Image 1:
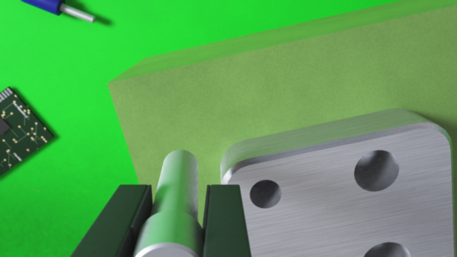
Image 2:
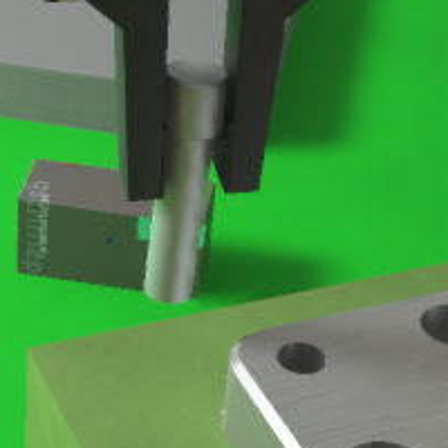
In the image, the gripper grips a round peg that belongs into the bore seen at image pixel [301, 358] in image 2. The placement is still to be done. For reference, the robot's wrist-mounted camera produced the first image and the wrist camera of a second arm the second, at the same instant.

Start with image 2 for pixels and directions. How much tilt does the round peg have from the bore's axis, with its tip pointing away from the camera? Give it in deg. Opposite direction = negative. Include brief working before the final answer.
Tip at (167, 290)
50 mm back along its center line: (195, 80)
If it were straight, that would be at (185, 85)
The difference has a component of 6.8 px away from the camera
At about 2.5 px/mm, that's 6.8 / 2.5 = 2.7 mm
Its tail end leans asin(2.7 / 50) = 3° that way, so its tip points towards the camera
Final answer: -3
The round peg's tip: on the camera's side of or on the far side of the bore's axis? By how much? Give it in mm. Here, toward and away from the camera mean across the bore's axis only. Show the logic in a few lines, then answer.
Image 2: tip at (167, 290), bore at (301, 358)
Image 1: tip at (180, 166), bore at (265, 194)
Let g be the gap along the axis, d the offset away from image 2's camera, and s the offset to the right in image 2
s ≈ -30.6 mm
In image 2 it looks 10.2 mm out along the axis: 0.79 g + 0.62 d + 0.04 s = 10.2
In image 1 it looks -14.4 mm out along the axis: 0.48 g - 0.75 d + 0.46 s = -14.4
Solving: g = 9.4 mm, d = 6.4 mm
Final answer: Far side, 6.4 mm
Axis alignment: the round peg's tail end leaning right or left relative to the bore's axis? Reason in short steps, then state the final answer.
Tip at (167, 290)
50 mm back along its center line: (195, 80)
If it were straight, that would be at (185, 85)
The difference has a component of 9.3 px right
At about 5.06 px/mm, that's 9.3 / 5.06 = 1.8 mm
Its tail end leans asin(1.8 / 50) = 2° that way, so its tip points left
Final answer: Right
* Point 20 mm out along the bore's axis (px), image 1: (274, 227)
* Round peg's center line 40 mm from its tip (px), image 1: (171, 239)
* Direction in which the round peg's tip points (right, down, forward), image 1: [-0.08, -0.27, 0.96]
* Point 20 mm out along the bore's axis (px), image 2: (313, 283)
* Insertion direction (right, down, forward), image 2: [-0.03, 0.75, 0.66]
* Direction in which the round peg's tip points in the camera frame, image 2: [-0.07, 0.78, 0.62]
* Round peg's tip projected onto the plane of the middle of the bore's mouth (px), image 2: (164, 324)
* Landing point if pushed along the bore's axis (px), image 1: (183, 154)
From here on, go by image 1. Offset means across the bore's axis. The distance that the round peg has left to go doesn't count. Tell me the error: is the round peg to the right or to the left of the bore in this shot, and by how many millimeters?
To the left, 26.8 millimeters
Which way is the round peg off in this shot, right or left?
It's off to the left.
